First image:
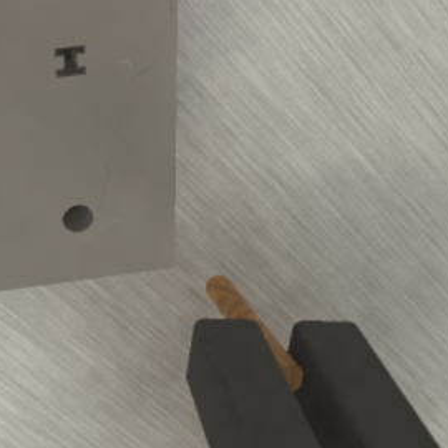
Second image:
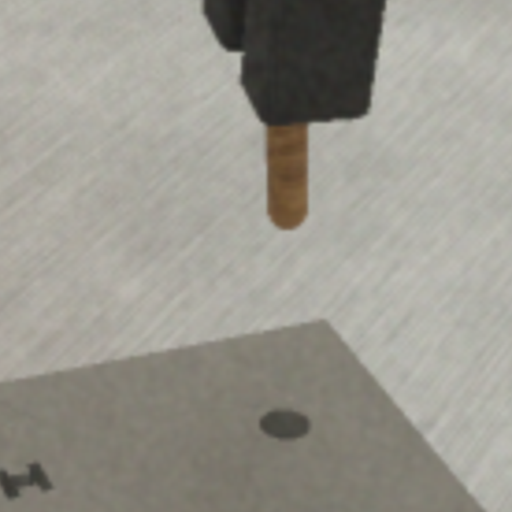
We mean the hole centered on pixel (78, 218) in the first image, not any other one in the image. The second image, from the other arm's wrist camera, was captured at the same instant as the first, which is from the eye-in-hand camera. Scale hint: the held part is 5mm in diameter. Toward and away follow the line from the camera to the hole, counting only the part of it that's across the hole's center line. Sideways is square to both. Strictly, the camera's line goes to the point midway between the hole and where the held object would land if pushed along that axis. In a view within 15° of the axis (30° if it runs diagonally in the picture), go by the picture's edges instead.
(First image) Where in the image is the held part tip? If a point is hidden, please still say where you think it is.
(214, 281)

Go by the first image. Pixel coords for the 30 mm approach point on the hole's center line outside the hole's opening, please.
(119, 318)

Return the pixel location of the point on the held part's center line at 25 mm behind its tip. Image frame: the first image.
(278, 366)

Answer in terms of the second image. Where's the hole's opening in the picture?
(285, 424)

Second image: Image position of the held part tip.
(287, 227)

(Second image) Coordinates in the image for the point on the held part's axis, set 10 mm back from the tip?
(286, 153)

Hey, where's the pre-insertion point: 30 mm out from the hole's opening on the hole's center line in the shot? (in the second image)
(304, 193)

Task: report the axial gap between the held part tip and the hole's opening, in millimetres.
11.9 mm

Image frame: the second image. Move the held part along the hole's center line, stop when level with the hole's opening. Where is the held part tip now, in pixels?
(281, 311)

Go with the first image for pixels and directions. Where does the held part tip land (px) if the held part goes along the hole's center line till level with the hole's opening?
(191, 246)

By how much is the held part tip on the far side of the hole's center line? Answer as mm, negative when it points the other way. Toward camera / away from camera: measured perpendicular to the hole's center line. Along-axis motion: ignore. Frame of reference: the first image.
17.8

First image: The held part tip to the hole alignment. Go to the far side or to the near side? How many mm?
Near side, 17.8 mm

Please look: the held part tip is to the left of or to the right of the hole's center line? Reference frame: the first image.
Right

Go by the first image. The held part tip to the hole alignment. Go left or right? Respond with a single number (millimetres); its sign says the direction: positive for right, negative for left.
-17.0

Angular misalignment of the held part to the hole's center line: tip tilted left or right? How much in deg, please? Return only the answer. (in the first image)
Left, 3 deg

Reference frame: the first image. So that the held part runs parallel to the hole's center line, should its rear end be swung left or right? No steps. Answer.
Left

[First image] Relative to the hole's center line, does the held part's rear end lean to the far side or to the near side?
Near side

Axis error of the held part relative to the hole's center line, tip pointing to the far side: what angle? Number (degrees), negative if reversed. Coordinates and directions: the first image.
4
